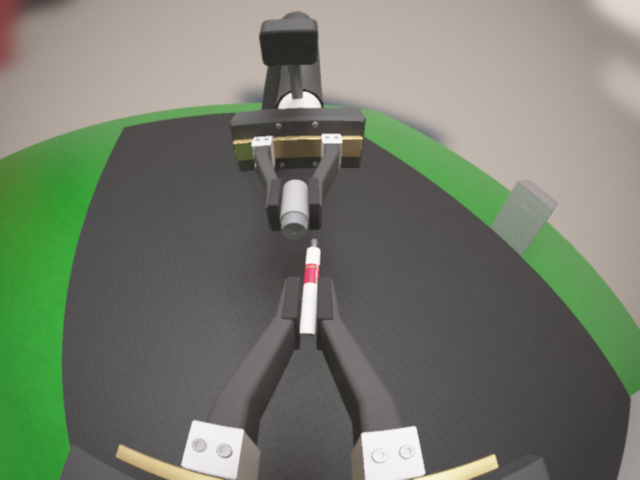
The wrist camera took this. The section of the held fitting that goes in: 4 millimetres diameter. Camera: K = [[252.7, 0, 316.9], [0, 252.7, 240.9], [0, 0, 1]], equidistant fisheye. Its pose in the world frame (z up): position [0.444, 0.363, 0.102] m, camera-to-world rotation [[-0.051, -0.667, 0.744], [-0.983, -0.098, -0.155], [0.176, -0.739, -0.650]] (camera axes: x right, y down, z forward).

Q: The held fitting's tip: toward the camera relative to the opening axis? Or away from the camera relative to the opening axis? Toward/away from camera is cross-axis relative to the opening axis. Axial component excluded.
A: away

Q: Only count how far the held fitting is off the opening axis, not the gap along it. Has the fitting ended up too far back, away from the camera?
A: Yes

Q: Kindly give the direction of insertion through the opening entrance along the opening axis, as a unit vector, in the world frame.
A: [0.99, 0.01, 0.13]
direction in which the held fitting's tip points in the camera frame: [0.05, -0.75, 0.66]
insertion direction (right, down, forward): [-0.04, -0.76, 0.65]
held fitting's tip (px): (314, 240)

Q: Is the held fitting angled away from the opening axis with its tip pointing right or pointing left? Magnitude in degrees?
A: right, 5°
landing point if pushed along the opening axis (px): (314, 235)

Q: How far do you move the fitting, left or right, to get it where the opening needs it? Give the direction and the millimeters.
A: 12.8 mm left

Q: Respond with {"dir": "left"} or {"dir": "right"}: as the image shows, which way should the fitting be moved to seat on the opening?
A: {"dir": "left"}
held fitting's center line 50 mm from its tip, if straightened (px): (317, 314)

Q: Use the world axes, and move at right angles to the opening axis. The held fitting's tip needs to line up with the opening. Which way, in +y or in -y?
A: +y
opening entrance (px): (294, 231)

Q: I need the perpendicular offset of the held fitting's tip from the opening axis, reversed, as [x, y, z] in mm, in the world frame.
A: [-0.3, 13.2, 1.5]

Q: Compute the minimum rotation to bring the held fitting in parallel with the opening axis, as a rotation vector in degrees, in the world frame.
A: [-1, 1, 5]

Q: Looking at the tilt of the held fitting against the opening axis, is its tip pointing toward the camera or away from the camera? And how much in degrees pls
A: 0°

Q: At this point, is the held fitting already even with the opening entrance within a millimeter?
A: no
